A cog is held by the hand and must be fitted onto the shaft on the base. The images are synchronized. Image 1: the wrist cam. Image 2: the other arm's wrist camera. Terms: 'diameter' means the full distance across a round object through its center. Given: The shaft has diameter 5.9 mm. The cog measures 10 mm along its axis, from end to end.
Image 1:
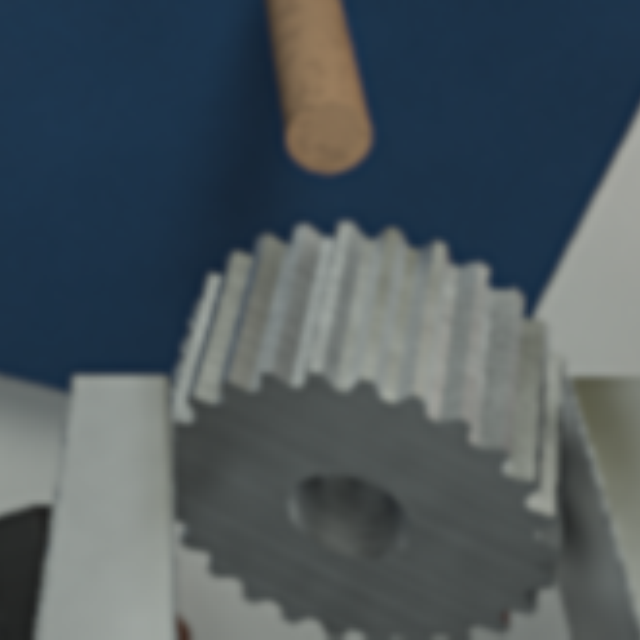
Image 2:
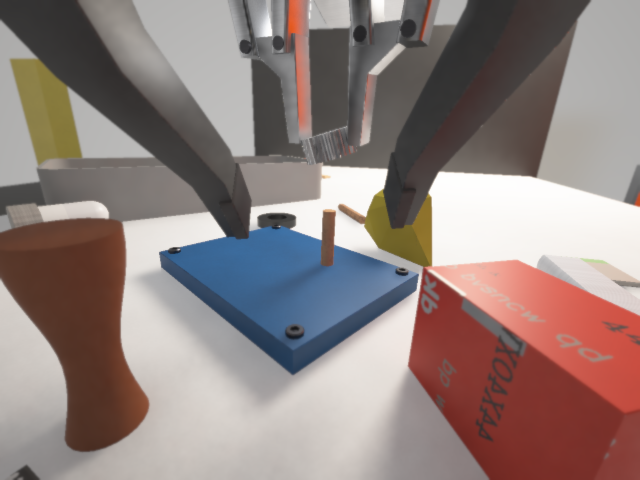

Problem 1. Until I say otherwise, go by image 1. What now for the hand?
Swing the cog's rear end 17° right and 5° closer to the camera, pivoting on its leading end. Move the cog 1 mm farther from the camera. Then slide it straight on.
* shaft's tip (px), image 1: (329, 137)
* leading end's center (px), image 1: (375, 362)
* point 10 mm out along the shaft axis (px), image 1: (347, 229)
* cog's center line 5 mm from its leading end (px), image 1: (362, 436)
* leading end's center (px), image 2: (332, 157)
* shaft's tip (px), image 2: (329, 210)
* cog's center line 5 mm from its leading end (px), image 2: (328, 145)
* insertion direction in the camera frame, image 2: [-0.03, 0.94, 0.33]
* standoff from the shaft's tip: 23 mm
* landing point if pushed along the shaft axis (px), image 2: (329, 210)
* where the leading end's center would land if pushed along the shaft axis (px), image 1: (329, 130)
